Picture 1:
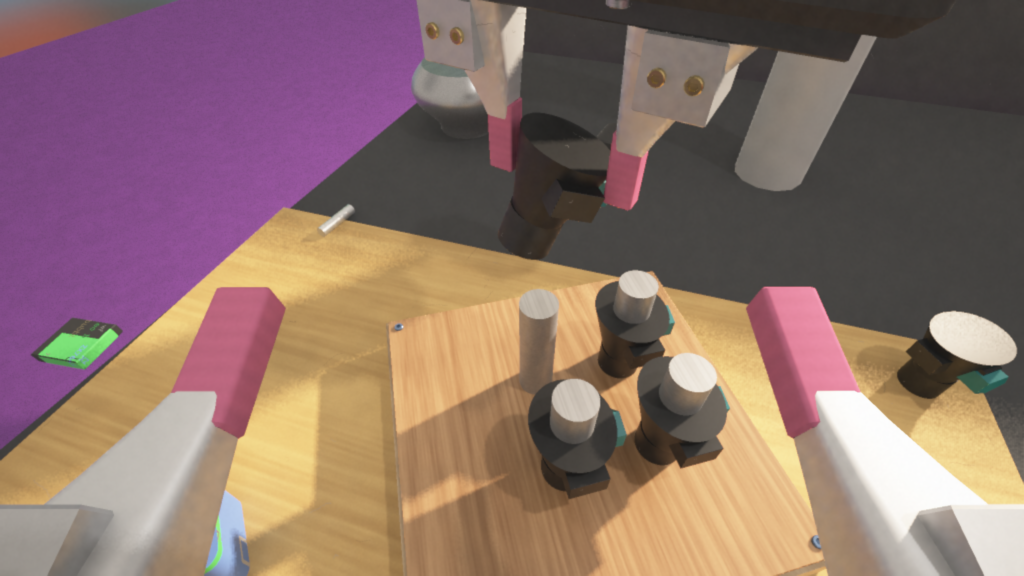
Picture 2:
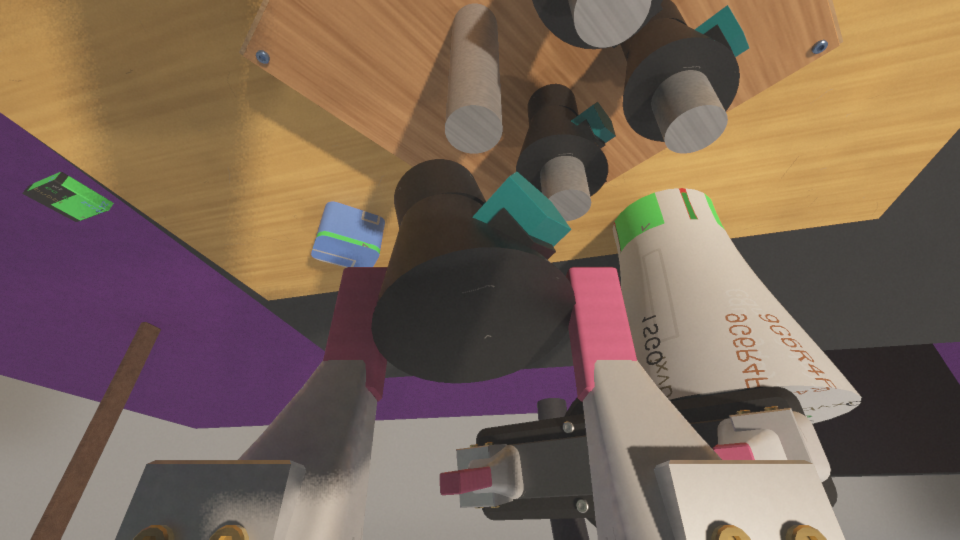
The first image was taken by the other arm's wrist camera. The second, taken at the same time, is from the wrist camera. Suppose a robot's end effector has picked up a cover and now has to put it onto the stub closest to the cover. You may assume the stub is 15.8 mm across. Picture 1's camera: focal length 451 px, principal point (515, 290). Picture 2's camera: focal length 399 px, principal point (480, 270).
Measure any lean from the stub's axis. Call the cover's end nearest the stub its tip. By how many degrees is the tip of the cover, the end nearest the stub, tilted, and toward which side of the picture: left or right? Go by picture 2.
14° to the left

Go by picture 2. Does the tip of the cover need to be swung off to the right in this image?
Yes.

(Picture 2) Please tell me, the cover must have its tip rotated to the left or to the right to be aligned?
To the right.

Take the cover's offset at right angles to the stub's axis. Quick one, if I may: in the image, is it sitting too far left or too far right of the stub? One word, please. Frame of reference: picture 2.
left

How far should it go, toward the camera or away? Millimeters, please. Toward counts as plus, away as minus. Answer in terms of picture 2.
-1.2 mm

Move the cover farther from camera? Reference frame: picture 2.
Yes

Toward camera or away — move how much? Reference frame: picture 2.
1.2 mm away from the camera.

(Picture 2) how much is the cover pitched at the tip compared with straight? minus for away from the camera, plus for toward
-15°

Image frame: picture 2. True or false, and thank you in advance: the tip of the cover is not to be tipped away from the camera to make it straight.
True

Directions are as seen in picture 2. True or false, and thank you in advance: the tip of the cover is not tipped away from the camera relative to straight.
False
